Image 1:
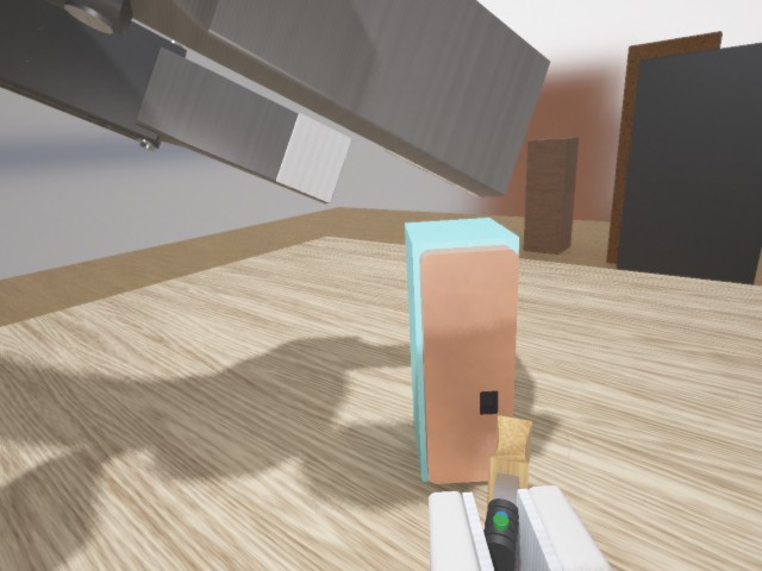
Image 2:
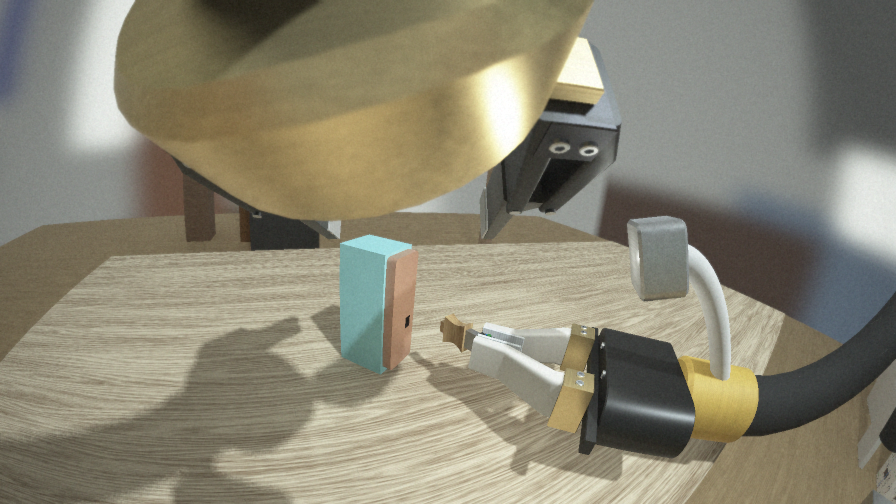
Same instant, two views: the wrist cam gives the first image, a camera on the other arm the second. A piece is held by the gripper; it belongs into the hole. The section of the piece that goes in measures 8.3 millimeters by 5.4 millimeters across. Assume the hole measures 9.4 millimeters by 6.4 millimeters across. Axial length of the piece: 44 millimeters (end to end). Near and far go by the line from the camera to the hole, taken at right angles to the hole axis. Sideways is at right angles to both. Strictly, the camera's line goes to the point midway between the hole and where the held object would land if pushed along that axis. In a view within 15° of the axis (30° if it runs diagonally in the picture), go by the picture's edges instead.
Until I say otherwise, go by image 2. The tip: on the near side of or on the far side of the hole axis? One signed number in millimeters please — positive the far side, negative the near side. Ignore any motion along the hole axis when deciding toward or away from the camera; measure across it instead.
-3.6
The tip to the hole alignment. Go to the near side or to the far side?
far side
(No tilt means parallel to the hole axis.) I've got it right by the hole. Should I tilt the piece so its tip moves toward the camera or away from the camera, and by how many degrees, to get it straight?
Tip toward the camera, 20°
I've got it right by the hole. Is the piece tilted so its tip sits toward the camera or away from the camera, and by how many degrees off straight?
Tip away from the camera, 20°
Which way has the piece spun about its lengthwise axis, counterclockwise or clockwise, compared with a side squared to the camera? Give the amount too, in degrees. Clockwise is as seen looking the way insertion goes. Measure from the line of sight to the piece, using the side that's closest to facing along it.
Unclear from this view: probably between 26 degrees counterclockwise and 67 degrees counterclockwise. I'd look again from closer, or from another side.
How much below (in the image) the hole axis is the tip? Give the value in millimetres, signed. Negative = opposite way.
-5.7
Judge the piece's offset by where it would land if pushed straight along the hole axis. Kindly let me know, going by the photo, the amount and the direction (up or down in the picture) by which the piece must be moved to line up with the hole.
Down, 5.7 mm
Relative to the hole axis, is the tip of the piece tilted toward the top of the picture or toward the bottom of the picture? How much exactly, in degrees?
8 degrees up
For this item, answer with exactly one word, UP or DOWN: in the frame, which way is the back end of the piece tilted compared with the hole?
DOWN
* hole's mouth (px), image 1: [488, 402]
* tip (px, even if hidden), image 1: [514, 439]
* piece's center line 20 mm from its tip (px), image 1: [508, 488]
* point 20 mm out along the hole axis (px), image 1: [505, 440]
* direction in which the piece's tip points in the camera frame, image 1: [0.35, -0.26, 0.90]
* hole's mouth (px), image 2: [407, 321]
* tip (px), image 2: [442, 325]
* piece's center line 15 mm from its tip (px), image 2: [458, 333]
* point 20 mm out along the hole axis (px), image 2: [431, 329]
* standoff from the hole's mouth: 28.4 mm
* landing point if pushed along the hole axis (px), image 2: [407, 313]
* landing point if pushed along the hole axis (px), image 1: [489, 386]
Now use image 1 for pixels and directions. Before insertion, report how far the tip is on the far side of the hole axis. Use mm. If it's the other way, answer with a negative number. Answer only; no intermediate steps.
-6.3
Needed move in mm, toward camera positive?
-6.3 mm
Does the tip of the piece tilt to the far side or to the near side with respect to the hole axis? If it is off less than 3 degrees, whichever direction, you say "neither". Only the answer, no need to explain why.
far side
